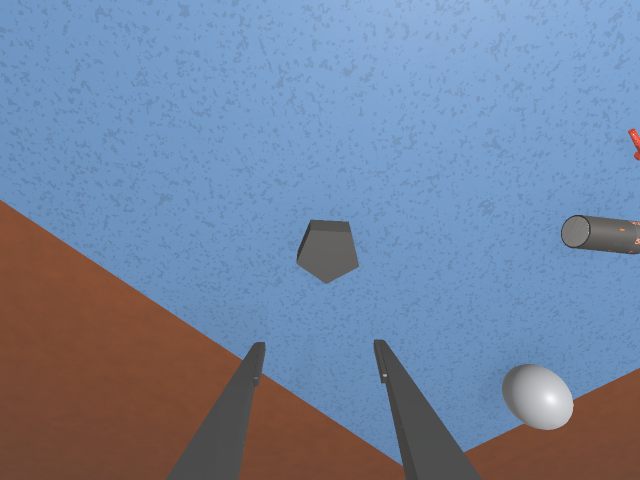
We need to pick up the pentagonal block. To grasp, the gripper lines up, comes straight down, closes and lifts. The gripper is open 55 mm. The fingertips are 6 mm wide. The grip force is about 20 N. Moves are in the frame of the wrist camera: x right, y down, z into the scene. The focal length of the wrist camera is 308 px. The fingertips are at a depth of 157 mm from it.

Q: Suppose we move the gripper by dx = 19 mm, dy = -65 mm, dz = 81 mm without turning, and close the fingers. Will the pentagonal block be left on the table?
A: Yes

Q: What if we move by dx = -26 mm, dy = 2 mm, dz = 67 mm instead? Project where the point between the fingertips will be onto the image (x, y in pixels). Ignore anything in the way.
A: (284, 315)

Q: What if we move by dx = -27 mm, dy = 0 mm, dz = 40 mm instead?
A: (277, 322)

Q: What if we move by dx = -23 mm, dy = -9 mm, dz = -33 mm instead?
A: (262, 349)

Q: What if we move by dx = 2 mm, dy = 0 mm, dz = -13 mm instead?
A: (324, 353)

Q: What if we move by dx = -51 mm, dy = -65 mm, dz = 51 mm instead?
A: (244, 222)

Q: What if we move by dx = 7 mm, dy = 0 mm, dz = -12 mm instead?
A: (333, 352)
